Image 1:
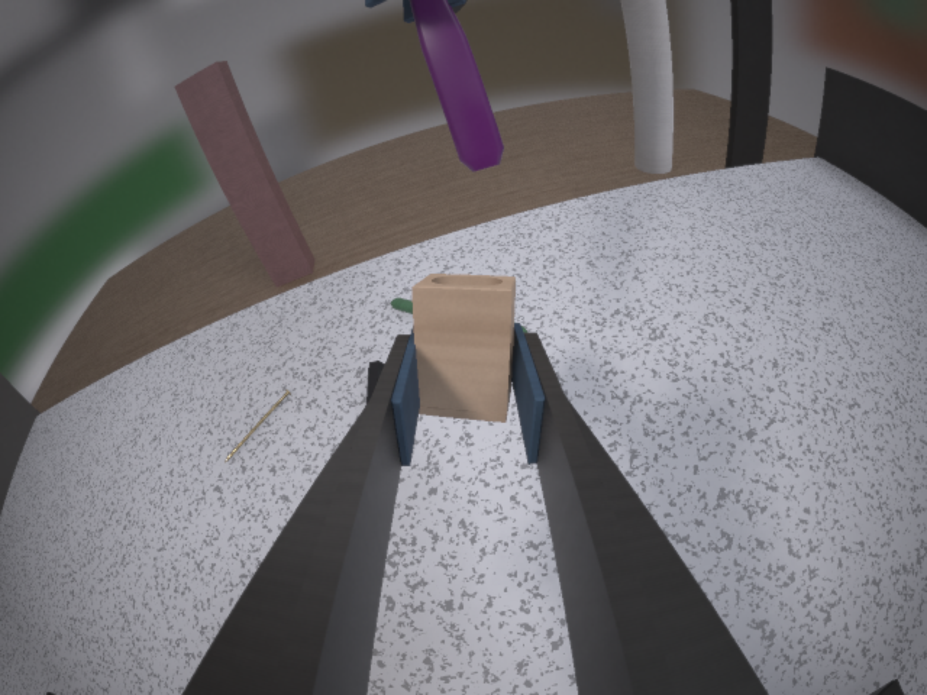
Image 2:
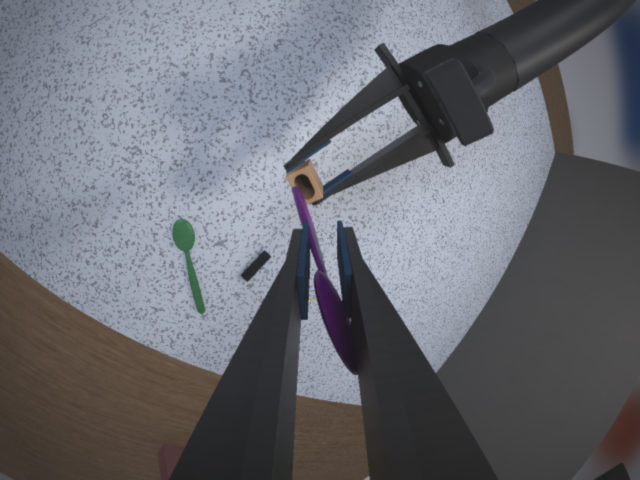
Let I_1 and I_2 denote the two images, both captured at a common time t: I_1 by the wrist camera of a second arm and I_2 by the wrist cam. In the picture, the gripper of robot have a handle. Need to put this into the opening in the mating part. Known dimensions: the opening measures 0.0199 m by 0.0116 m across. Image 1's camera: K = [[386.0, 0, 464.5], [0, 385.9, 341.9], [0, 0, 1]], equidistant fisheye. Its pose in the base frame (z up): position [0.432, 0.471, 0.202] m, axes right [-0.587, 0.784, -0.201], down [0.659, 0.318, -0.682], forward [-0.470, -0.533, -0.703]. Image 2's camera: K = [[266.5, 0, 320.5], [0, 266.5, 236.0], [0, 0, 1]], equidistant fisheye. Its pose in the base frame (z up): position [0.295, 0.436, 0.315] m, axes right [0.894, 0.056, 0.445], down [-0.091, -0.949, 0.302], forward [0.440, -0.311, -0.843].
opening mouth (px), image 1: (466, 280)
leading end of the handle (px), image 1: (486, 168)
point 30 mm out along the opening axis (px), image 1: (466, 171)
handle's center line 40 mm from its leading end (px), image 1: (440, 34)
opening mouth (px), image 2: (304, 187)
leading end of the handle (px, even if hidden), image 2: (297, 191)
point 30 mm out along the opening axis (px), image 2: (301, 198)
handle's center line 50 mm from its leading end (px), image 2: (312, 240)
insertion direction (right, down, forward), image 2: [0.01, -0.41, 0.91]
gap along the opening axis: 30.8 mm
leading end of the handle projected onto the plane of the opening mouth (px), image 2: (301, 180)
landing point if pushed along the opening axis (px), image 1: (485, 281)
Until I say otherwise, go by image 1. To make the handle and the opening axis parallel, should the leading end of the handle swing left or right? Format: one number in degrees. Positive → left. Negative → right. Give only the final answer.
17
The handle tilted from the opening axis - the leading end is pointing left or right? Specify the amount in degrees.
right, 17°
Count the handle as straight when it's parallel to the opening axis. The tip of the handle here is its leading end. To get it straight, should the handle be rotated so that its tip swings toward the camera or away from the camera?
Toward the camera
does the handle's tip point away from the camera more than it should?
yes
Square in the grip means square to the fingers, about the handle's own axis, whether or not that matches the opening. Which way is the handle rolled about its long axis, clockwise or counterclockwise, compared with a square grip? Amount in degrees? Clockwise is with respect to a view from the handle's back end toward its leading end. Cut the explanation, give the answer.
counterclockwise, 25°
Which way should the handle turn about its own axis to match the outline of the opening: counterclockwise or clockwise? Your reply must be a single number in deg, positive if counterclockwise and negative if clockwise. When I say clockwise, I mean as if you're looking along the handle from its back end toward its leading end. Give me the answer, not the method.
-4
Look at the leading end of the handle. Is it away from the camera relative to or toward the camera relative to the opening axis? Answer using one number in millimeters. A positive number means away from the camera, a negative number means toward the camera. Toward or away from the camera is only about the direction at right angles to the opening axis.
-0.8
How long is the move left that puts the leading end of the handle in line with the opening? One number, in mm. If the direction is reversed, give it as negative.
5.2
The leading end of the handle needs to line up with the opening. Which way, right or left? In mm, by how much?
left, 5.2 mm
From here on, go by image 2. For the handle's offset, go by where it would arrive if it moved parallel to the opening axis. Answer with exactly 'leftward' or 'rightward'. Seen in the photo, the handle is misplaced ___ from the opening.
leftward
